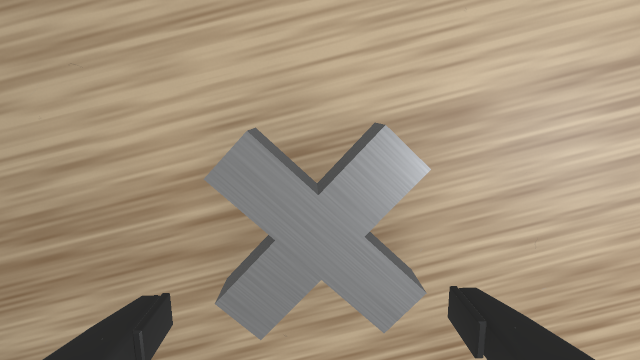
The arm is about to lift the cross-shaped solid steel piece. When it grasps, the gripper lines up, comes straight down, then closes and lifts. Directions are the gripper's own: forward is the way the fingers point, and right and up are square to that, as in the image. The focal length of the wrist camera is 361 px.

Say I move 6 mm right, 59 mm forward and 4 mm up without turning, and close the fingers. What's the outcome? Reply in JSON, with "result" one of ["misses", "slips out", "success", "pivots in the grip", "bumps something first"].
{"result": "success"}
